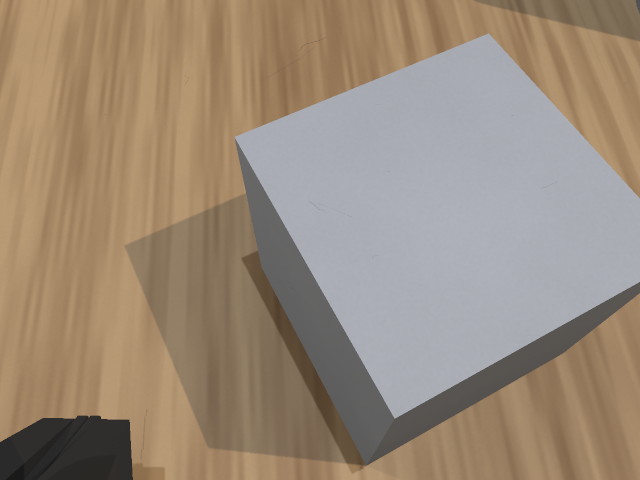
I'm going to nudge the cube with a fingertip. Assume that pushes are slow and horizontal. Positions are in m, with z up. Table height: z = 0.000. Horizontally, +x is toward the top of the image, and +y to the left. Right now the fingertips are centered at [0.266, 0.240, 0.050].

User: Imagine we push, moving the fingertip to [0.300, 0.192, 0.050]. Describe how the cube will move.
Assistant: It slides along with almost no turn.

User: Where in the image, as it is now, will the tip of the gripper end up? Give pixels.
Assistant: [353, 280]
